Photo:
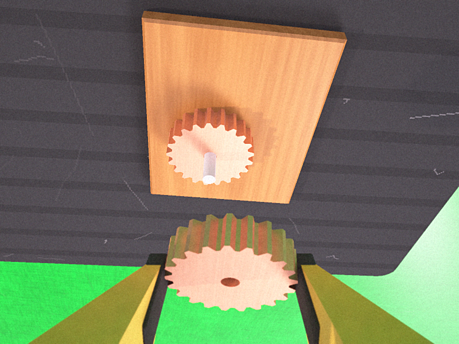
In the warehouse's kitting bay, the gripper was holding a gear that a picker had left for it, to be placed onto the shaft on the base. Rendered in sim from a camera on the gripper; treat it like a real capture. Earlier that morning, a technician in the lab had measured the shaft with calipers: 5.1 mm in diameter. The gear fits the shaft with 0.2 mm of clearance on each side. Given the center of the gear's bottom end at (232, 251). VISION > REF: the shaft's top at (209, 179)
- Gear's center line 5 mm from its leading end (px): (231, 266)
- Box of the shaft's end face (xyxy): [202, 175, 215, 183]
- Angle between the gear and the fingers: 30°
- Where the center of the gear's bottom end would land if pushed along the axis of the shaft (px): (232, 146)
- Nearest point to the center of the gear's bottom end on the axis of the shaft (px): (204, 281)
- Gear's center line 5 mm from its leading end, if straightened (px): (232, 266)

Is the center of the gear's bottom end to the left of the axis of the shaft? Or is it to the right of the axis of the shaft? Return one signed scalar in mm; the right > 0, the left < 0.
9

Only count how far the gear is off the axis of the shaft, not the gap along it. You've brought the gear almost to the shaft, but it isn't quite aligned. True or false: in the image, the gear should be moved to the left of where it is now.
True

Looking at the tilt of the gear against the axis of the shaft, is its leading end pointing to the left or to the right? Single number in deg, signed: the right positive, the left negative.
3

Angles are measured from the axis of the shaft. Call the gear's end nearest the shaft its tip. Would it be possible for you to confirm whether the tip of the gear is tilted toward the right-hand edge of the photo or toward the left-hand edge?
It is tilted toward the right-hand edge.

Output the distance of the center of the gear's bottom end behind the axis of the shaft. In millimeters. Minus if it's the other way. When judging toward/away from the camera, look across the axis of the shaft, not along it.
-19

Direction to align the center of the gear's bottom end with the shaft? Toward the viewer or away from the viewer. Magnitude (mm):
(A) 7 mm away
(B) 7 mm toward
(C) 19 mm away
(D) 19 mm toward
C
